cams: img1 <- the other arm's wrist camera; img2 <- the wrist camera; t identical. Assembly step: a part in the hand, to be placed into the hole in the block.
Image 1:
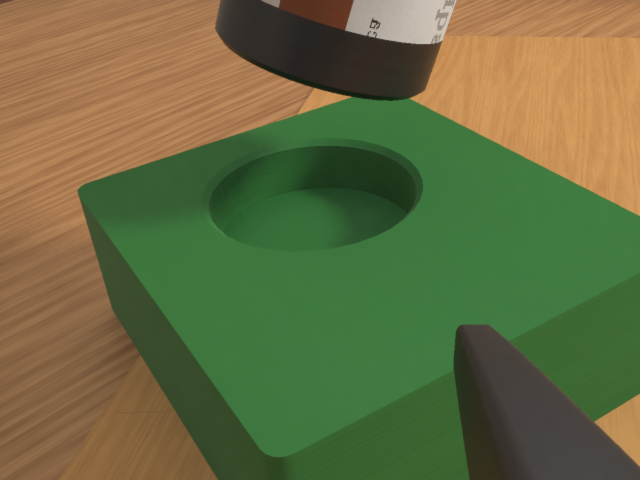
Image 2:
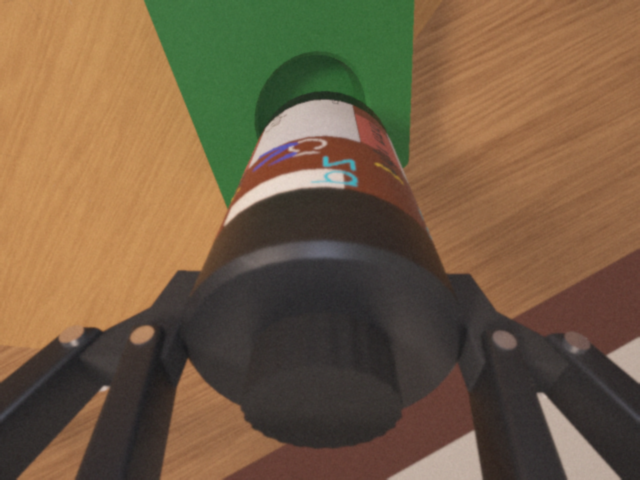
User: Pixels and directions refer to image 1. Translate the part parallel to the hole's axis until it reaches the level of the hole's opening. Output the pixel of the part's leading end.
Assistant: (330, 173)
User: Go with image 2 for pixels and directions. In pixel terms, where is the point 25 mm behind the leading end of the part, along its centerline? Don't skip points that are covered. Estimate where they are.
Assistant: (324, 182)
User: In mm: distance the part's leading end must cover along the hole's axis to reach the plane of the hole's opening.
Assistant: 38.1 mm
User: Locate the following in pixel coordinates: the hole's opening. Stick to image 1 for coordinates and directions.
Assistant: (311, 187)
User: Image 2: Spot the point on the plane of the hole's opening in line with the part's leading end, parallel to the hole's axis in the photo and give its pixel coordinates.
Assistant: (300, 131)
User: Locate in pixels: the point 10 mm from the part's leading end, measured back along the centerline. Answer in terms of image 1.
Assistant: (330, 26)
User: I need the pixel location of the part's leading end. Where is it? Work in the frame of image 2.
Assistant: (324, 159)
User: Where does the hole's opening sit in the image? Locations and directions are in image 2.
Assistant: (315, 119)
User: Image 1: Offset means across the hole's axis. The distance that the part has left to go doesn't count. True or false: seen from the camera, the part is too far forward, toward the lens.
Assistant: False
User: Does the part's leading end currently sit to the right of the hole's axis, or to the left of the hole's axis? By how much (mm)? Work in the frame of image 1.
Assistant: 6.2 mm right
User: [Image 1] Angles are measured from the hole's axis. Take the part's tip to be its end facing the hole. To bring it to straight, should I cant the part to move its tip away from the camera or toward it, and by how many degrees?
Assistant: Tip away from the camera, 5°
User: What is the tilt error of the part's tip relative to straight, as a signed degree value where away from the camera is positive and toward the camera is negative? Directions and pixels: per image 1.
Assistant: -5°
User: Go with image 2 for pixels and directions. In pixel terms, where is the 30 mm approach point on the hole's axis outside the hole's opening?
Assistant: (335, 139)
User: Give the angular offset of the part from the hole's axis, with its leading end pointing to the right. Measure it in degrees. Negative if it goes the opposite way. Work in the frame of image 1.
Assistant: -20
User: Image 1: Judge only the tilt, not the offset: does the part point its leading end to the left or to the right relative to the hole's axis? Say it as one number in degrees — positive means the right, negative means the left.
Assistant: -20
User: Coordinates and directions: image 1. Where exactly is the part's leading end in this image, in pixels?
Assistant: (320, 59)
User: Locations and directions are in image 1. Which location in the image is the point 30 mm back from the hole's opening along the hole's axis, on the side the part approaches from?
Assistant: (302, 98)
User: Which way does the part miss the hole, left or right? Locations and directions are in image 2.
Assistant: left
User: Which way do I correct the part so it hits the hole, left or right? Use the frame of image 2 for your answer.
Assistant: right
